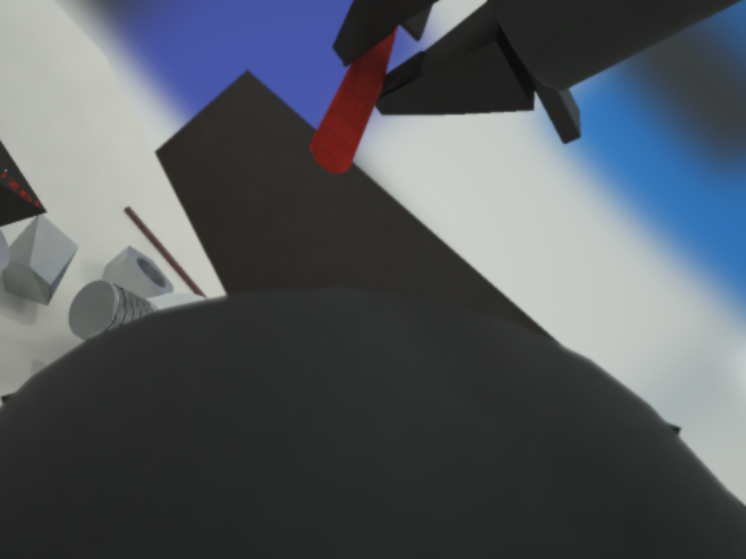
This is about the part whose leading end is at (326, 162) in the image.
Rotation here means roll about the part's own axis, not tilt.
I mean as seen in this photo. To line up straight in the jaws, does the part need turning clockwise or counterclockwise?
clockwise
